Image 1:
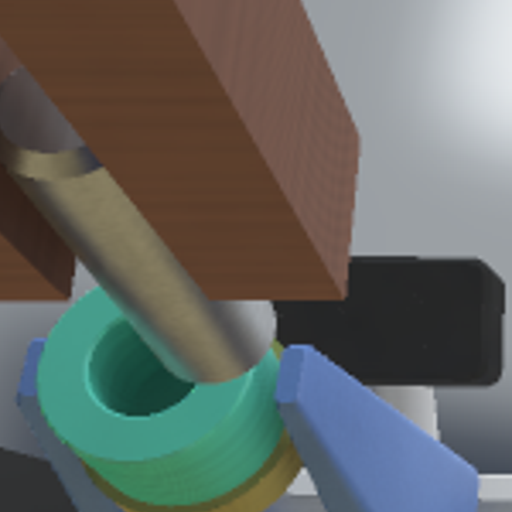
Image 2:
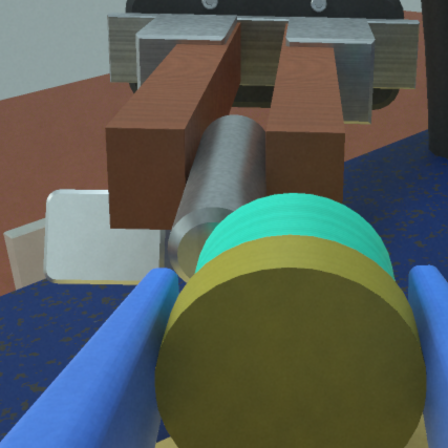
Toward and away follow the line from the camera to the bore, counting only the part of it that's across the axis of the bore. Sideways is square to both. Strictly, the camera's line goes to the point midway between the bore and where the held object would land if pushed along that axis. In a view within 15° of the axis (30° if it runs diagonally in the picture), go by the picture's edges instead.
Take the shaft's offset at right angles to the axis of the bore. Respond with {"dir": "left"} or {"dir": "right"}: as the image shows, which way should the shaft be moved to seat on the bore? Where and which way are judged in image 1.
{"dir": "left"}
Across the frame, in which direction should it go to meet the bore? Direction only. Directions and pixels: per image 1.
left
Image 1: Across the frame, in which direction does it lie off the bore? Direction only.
right
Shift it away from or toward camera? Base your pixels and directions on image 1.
Away
